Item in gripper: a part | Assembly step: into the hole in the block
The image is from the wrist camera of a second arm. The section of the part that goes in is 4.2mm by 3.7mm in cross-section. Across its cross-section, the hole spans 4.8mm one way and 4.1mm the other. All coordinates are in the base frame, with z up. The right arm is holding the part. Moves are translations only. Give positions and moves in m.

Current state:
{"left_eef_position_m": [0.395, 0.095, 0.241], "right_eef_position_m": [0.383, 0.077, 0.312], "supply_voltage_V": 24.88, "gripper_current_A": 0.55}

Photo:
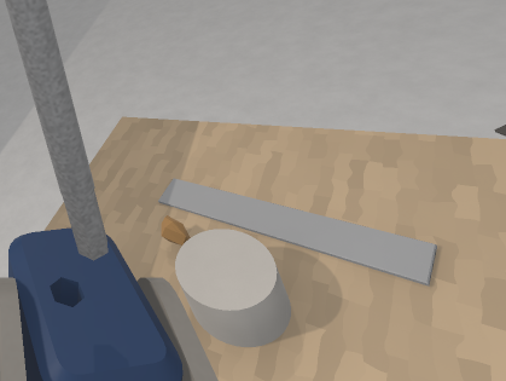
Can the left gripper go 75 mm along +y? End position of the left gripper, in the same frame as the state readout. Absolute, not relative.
[0.395, 0.170, 0.241]
